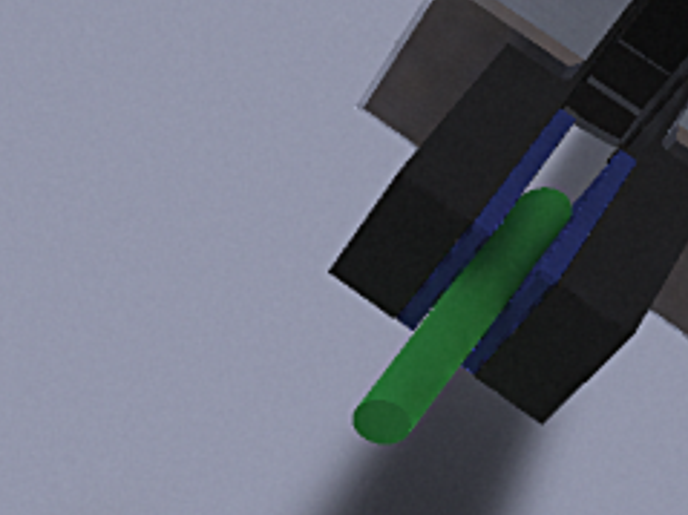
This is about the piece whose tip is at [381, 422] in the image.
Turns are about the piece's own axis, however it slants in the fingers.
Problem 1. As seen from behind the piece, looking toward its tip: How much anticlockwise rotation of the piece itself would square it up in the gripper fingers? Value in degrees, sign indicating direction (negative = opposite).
-11
